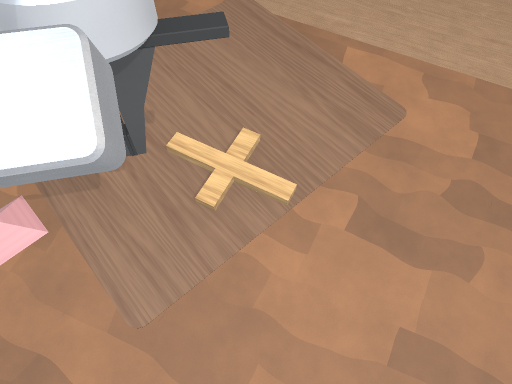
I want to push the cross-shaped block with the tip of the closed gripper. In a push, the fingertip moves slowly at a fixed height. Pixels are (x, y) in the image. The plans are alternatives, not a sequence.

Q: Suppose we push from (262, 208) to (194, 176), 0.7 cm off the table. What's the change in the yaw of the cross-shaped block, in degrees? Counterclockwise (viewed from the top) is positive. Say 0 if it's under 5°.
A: -38

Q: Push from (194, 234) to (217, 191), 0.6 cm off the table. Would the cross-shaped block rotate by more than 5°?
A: No

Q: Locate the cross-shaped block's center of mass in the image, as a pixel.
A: (229, 167)
